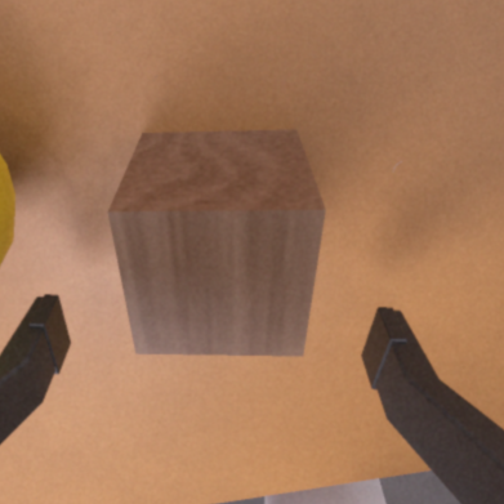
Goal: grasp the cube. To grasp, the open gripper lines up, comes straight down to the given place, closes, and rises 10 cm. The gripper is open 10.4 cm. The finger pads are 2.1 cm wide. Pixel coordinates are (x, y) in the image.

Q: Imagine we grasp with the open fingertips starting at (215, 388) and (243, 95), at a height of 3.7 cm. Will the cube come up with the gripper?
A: Yes
